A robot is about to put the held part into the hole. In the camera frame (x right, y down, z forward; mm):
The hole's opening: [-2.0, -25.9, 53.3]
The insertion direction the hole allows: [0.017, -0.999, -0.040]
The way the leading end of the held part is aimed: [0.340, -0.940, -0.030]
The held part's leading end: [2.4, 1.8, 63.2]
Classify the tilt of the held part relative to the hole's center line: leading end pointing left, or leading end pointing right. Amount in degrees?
18.9° right

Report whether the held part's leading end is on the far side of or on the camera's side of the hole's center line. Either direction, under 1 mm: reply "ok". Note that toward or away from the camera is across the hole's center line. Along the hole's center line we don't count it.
Far side

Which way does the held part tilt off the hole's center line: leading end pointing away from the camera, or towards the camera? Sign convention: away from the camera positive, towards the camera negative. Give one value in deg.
0.5

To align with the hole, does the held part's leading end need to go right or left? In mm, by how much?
4.8 mm left
